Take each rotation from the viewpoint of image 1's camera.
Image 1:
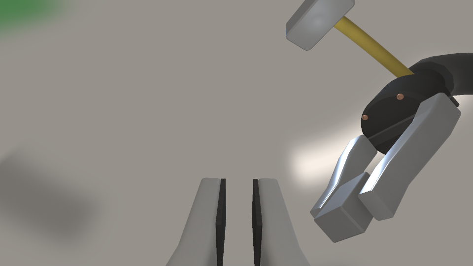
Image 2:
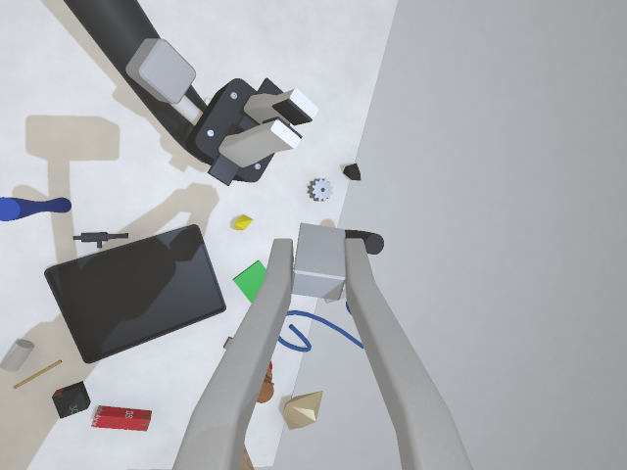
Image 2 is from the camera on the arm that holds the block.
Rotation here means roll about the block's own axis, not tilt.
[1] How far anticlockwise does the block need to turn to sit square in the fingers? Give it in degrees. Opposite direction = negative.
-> -8
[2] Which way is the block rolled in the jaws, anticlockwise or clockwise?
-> anticlockwise
